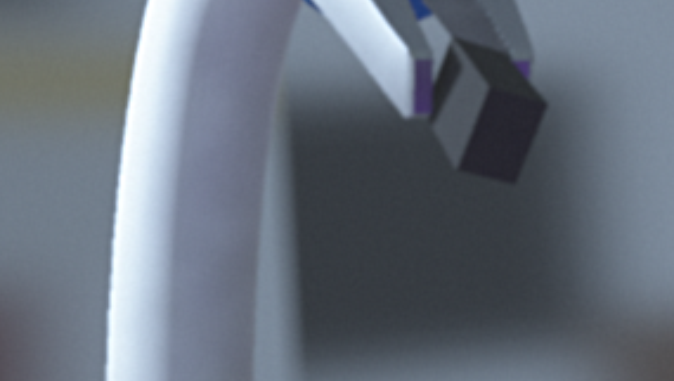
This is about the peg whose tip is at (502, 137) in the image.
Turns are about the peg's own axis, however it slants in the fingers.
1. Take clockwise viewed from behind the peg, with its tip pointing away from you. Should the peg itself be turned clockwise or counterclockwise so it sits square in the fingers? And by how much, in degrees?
Clockwise, 17 deg

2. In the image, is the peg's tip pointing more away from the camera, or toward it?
Toward
